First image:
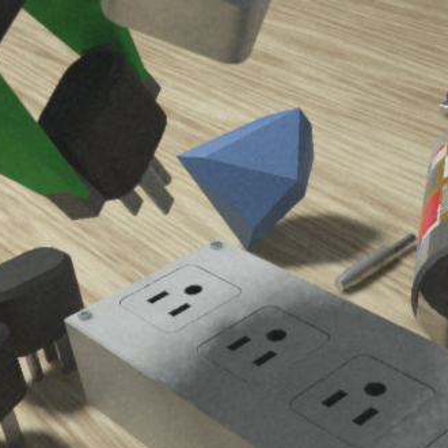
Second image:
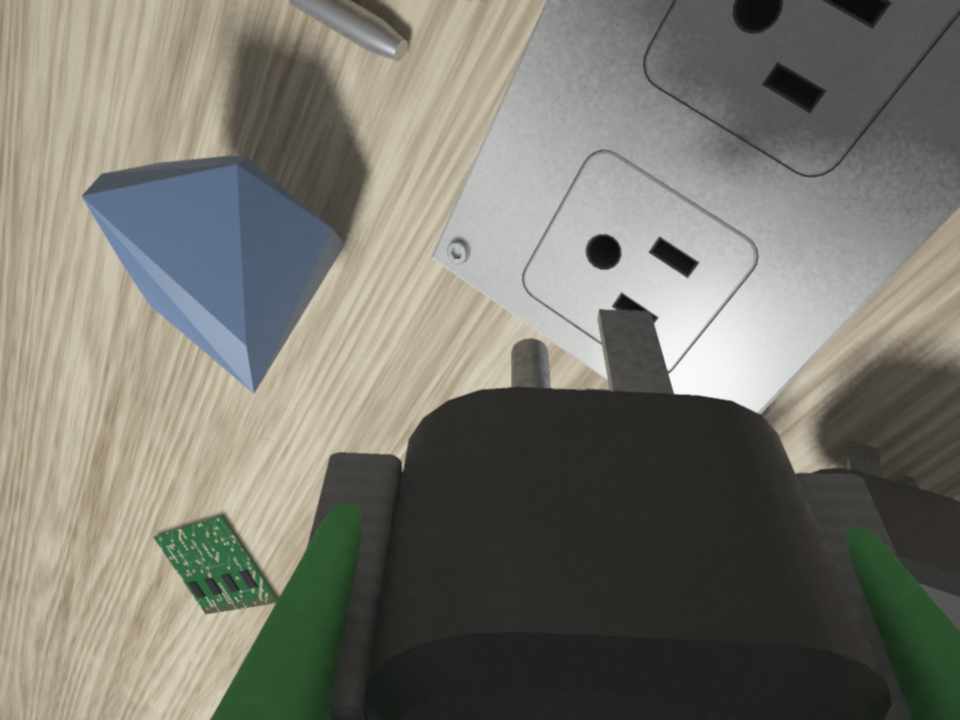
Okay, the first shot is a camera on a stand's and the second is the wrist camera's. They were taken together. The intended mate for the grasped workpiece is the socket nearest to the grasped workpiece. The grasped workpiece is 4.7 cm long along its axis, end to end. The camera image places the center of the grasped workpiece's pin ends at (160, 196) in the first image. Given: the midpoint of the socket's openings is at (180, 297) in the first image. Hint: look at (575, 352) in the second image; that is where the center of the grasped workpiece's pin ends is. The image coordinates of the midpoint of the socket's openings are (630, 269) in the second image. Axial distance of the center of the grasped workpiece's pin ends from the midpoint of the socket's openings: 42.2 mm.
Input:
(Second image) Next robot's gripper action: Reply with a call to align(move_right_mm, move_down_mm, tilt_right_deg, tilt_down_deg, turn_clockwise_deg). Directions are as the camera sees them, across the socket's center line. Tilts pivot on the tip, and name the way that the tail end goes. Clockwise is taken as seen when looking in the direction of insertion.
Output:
align(-3.5, 2.0, -23, -12, 22)
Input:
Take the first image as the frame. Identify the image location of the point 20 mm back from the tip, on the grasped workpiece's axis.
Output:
(126, 155)
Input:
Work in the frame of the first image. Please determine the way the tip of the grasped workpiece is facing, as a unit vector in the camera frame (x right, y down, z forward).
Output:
[0.40, 0.53, 0.74]
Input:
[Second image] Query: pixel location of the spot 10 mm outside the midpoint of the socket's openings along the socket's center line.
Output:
(615, 286)
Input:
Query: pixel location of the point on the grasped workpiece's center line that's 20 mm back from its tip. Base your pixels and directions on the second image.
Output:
(589, 470)
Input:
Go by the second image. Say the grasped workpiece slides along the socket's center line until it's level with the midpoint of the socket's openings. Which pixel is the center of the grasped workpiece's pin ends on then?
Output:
(650, 261)
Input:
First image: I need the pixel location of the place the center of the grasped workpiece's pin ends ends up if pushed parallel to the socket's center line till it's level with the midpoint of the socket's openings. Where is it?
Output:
(181, 303)
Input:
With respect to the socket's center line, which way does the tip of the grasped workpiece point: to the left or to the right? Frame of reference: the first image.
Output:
Right
